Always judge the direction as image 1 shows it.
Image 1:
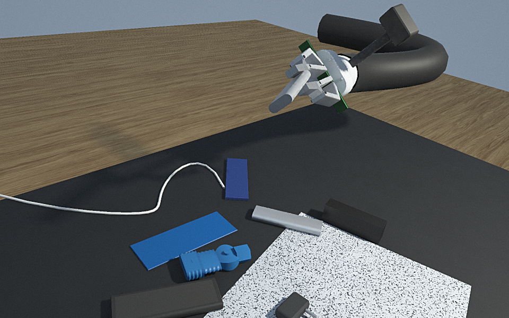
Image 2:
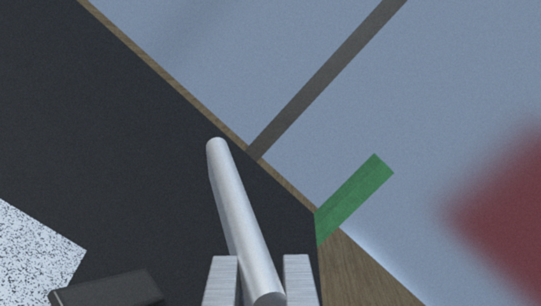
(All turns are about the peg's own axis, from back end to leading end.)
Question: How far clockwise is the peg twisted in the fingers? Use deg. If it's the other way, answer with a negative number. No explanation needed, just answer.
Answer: 0
